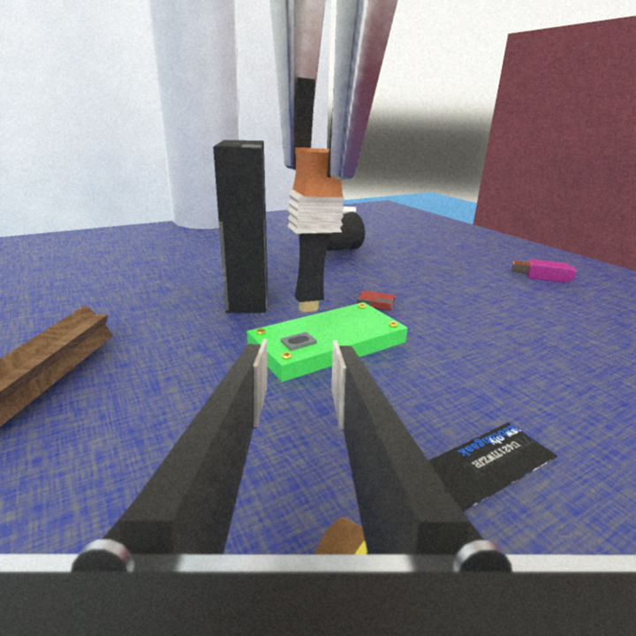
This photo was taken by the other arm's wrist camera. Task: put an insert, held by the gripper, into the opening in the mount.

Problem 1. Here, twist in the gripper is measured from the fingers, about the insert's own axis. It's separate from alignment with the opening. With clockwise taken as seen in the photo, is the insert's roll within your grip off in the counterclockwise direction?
No

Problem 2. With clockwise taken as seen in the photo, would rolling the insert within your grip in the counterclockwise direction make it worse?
No

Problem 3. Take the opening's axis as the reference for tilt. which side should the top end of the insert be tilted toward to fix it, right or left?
left

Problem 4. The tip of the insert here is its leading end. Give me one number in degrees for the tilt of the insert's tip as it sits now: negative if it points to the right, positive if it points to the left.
+3°

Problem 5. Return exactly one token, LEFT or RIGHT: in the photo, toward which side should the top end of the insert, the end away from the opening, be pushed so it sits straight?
LEFT

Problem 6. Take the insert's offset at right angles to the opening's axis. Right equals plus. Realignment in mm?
-4.7 mm

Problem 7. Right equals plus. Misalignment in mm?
4.7 mm

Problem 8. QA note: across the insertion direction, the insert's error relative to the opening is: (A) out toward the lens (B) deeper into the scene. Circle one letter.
B

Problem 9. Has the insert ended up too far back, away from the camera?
Yes

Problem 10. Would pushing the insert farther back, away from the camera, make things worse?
Yes

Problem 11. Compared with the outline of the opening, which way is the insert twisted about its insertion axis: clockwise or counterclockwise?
It's twisted clockwise.

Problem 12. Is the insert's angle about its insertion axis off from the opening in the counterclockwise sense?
No.

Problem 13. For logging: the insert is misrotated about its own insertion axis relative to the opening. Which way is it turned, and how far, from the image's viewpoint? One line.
clockwise 11 degrees
